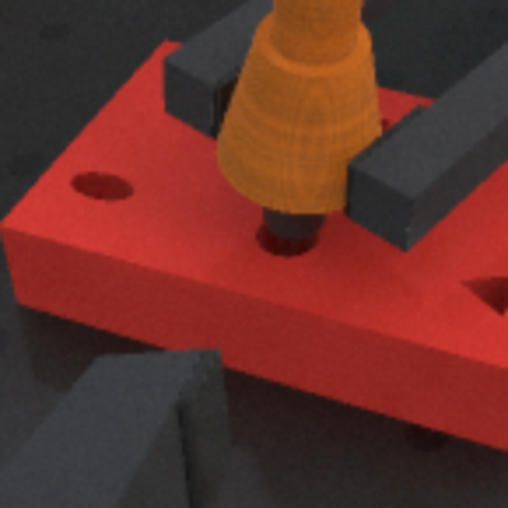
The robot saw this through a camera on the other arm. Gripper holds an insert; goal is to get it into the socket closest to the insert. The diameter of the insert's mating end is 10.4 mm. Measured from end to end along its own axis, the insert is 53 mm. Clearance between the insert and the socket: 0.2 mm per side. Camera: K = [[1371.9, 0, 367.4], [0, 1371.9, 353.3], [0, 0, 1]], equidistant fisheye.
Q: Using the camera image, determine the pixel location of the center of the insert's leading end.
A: (293, 217)
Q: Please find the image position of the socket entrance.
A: (288, 235)
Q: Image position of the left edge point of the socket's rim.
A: (256, 236)
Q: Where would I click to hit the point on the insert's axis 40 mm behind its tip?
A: (314, 30)
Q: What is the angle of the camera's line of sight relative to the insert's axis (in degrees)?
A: 43°
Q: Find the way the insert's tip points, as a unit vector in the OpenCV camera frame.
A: [-0.11, 0.60, 0.79]
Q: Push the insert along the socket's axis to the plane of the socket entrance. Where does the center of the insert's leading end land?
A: (294, 230)
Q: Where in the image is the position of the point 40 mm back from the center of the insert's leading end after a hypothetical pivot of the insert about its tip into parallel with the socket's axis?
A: (285, 10)
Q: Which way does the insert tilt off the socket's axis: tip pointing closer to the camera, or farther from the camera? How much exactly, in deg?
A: Farther, 7°
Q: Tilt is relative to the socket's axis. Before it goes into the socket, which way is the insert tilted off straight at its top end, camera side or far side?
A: Camera side
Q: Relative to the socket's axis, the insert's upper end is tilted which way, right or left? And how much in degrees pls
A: Right, 6°
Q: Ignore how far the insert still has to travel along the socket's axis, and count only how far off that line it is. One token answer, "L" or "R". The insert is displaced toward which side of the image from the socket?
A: R
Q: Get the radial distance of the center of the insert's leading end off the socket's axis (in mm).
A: 1 mm
